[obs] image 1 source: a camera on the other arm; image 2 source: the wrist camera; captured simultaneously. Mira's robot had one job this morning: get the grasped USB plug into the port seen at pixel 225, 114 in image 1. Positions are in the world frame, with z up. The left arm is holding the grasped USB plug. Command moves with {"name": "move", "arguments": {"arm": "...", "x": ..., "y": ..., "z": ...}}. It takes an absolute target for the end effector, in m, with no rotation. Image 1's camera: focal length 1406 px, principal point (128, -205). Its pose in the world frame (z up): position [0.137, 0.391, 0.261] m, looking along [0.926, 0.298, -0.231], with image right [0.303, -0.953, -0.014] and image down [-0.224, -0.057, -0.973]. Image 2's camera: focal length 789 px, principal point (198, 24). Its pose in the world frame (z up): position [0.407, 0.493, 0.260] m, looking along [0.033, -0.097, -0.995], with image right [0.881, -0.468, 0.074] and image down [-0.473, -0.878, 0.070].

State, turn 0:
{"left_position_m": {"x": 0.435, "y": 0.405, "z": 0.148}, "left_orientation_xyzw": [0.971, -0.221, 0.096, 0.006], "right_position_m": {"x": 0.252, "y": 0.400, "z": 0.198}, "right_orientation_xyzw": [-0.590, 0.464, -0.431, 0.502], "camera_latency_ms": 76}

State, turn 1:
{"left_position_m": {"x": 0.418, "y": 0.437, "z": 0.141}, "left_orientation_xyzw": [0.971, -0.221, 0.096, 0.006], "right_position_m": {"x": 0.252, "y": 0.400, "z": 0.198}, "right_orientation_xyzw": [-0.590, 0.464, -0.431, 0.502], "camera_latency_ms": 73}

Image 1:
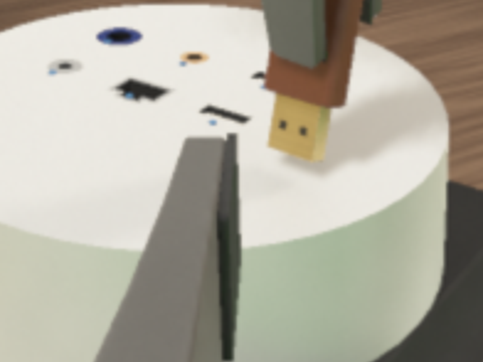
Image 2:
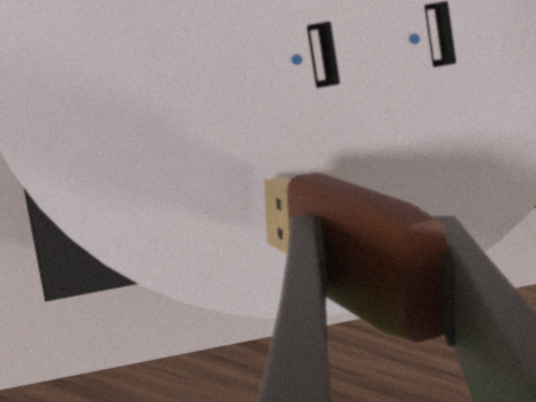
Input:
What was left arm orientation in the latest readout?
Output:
[0.971, -0.221, 0.096, 0.006]
